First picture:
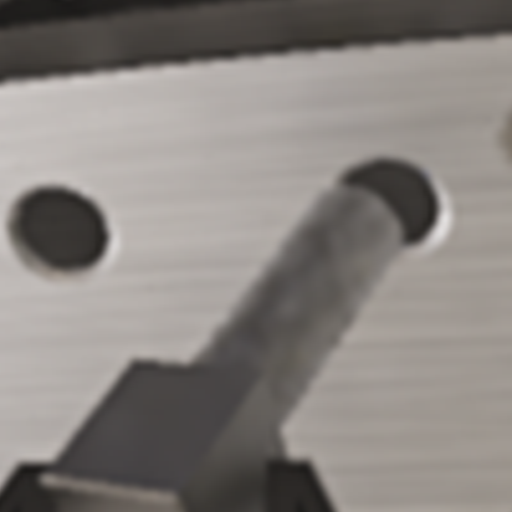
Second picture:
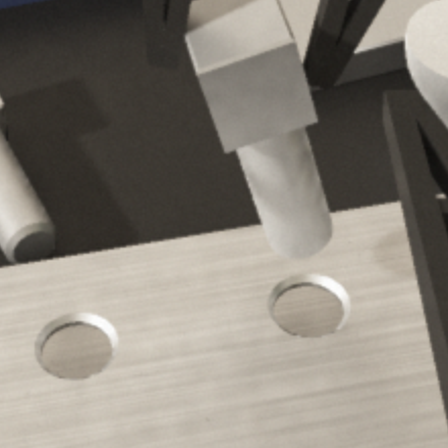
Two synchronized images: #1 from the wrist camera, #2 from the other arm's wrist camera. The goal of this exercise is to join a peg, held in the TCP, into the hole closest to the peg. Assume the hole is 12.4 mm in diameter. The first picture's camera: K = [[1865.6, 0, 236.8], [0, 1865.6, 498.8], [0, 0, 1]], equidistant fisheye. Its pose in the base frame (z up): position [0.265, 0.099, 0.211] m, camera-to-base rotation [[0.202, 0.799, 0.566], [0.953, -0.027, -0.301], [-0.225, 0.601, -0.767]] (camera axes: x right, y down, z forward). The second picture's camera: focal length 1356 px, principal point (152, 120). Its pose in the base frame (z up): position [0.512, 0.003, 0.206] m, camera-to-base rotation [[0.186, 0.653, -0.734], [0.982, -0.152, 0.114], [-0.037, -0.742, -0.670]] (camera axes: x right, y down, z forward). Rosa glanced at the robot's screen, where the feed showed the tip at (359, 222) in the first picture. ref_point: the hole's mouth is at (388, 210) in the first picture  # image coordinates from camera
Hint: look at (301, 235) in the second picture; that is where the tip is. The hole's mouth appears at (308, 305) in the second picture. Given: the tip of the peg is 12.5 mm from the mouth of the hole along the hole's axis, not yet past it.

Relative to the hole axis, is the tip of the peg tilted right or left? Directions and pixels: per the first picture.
right
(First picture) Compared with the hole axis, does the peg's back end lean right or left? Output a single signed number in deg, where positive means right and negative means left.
-11
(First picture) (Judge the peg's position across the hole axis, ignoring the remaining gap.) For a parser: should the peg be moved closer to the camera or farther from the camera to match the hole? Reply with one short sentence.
It should be moved farther from the camera.
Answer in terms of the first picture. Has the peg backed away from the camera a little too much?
No
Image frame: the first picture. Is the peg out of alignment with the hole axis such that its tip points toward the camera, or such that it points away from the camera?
toward
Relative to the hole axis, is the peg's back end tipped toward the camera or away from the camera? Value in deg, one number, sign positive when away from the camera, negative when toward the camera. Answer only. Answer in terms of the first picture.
10
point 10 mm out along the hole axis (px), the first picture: (374, 252)
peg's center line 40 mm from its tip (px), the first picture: (194, 453)
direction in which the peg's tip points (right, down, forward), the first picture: [0.44, -0.65, 0.62]
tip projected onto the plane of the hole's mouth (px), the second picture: (298, 283)
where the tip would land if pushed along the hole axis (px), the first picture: (377, 170)
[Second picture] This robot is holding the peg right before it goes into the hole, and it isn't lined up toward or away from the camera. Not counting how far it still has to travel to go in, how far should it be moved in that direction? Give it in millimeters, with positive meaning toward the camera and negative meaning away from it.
+5 mm
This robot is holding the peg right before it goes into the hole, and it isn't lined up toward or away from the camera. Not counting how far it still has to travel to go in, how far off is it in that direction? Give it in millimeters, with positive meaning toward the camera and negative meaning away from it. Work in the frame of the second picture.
-5 mm
